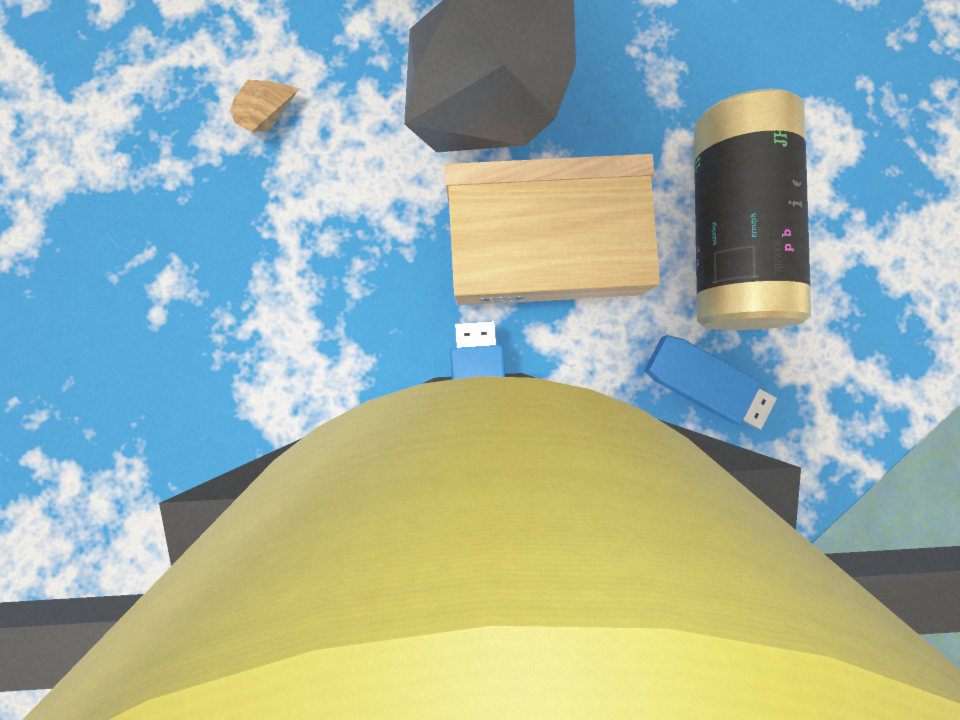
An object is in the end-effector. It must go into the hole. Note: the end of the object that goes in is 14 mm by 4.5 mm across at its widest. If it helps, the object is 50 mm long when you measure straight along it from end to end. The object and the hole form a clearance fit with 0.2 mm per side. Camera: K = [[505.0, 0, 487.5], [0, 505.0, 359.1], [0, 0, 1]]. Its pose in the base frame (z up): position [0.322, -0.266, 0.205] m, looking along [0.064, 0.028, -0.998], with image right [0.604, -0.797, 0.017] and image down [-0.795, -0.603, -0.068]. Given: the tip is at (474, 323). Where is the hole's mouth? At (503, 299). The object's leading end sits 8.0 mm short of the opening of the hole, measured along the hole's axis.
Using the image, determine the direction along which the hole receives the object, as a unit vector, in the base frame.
[0.76, 0.65, 0.00]
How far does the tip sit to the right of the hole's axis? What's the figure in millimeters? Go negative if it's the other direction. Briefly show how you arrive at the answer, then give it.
Tip at (474, 323), hole at (503, 299)
Gap along the axis ≈ 8.0 mm
Pushed straight in, it lands at (473, 301)
Its miss has a component of 29.6 px to the left
Scale that way ≈ 2.72 px/mm
Offset = 29.6 / 2.72 = 10.9 mm
=> -10.9
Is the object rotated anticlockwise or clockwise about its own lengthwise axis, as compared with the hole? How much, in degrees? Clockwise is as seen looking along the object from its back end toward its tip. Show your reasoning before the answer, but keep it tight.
Across its tip, its midline runs from (455, 324) to (493, 321)
Matched to the hole, that would run from (455, 324) to (493, 321)
So it's rolled about 0°
=> 0°
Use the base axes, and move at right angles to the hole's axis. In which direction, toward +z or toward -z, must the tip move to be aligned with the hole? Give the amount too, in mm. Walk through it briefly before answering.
Move to the right ≈ 10.9 mm, along [0.65, -0.76, 0.03]
Move away from the viewer ≈ -0.6 mm, along [0.02, -0.02, -1.00]
z: 10.9 × 0.03 + -0.6 × -1.0 = 0.9 mm
=> 0.9 mm +z
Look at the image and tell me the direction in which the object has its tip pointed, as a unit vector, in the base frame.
[0.75, 0.66, 0.00]
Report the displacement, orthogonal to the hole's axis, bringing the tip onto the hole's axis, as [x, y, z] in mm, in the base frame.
[7.0, -8.3, 0.9]
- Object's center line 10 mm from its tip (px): (476, 350)
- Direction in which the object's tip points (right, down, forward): [-0.07, -1.00, 0.07]
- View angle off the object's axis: 82°
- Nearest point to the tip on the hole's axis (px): (504, 321)
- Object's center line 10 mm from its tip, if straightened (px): (476, 350)
